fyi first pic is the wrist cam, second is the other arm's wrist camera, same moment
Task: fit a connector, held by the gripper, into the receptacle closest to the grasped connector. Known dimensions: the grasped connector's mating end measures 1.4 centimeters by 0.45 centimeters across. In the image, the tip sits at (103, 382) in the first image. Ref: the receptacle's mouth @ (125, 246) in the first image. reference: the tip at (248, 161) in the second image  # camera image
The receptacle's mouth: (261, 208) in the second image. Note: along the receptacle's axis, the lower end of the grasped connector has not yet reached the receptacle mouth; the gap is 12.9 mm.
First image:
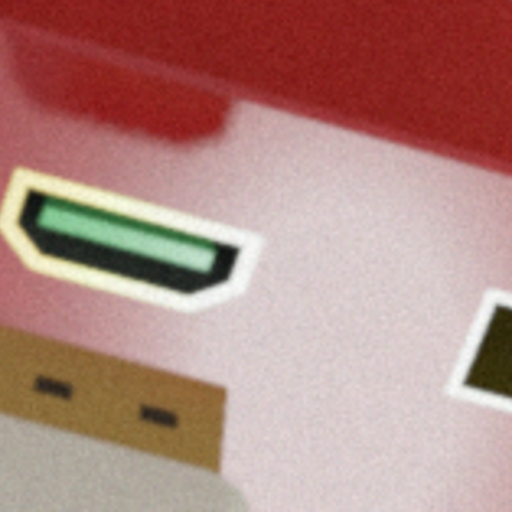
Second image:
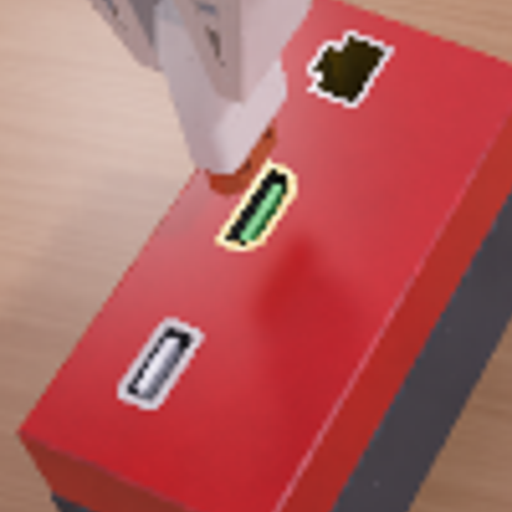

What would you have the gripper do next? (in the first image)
It's lined up and straight, so slide it straight in.
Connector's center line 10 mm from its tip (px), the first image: (82, 506)
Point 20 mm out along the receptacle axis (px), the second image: (241, 133)
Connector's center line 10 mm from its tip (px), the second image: (238, 121)
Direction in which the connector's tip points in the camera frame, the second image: [0.01, 0.51, 0.86]
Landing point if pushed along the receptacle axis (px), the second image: (261, 208)
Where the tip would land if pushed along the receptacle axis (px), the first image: (125, 246)
